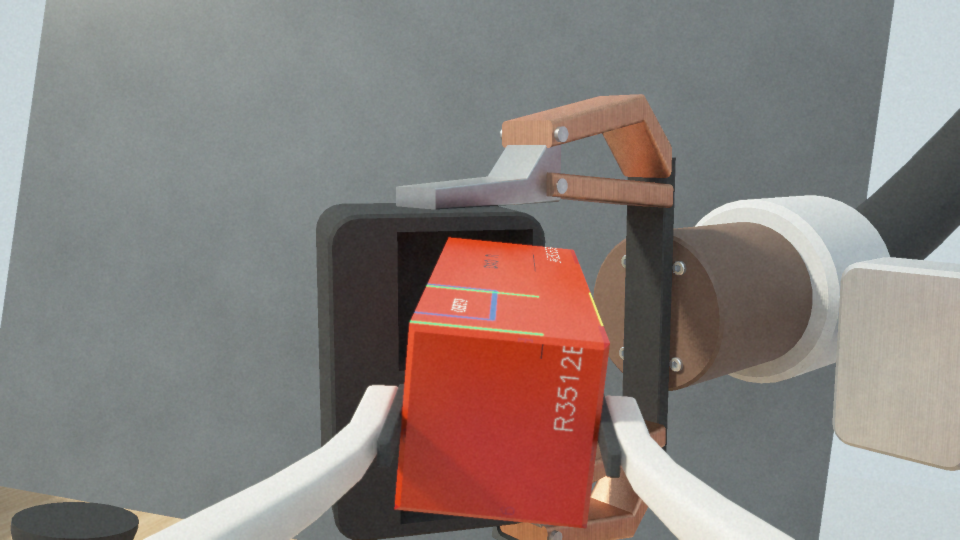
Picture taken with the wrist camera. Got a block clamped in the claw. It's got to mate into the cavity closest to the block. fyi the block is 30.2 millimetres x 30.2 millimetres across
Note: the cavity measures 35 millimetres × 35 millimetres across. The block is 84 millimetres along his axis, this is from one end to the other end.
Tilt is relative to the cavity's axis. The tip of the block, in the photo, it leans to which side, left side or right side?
right

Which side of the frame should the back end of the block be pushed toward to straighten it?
Right

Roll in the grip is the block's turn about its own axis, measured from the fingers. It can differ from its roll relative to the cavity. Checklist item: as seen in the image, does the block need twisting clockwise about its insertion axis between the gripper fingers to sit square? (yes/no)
No

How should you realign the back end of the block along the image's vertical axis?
Tilt it up

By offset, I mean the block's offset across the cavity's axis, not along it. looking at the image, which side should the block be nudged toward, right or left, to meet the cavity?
left

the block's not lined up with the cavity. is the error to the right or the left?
to the right

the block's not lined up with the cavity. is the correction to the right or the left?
to the left

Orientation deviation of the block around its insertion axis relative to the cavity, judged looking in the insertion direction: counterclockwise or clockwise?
clockwise
